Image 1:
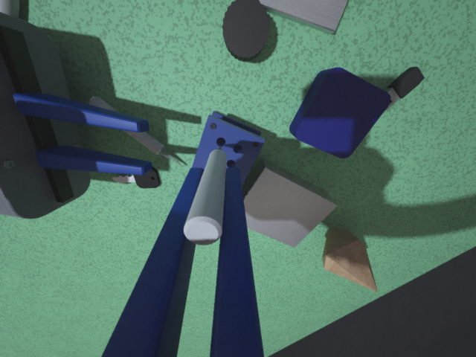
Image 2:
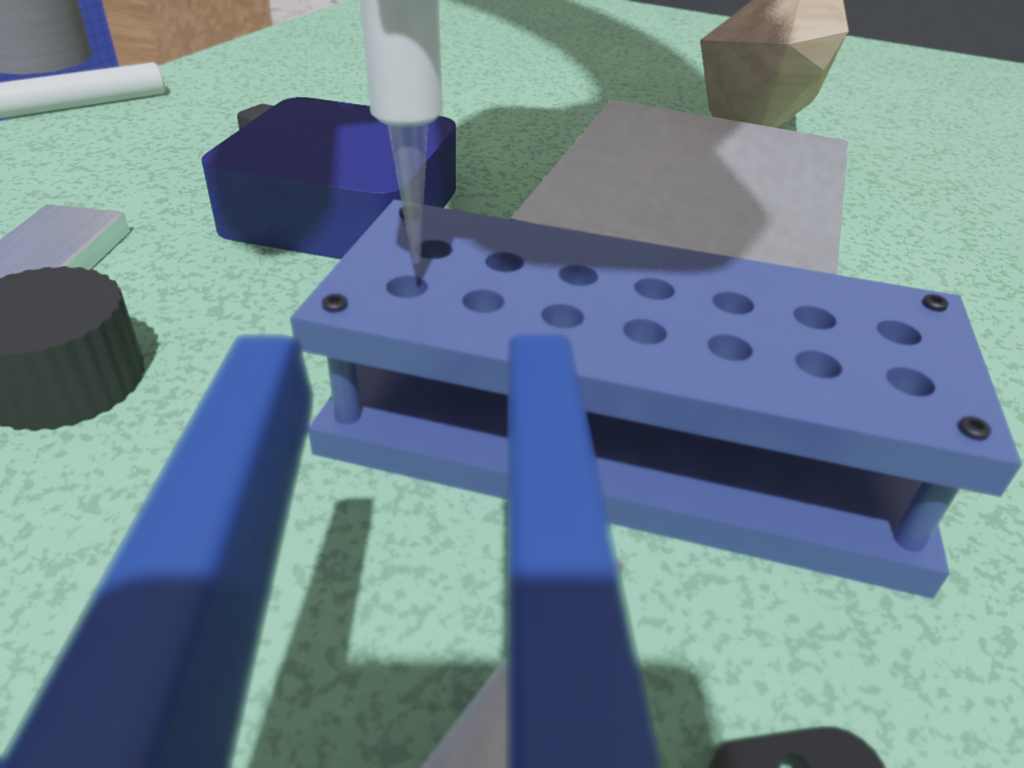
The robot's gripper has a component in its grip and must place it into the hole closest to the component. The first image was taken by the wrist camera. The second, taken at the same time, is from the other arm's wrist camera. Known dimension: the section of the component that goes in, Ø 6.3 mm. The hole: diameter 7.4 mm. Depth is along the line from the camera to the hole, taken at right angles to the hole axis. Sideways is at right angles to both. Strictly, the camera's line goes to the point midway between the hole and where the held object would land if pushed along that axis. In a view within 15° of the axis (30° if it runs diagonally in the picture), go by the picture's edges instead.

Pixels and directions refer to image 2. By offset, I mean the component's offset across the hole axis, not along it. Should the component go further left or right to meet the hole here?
left

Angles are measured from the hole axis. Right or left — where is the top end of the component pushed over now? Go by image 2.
It is pushed over to the left.

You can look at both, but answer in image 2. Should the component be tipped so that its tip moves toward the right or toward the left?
Its tip should move toward the left.

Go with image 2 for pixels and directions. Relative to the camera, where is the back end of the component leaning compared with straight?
Away from the camera
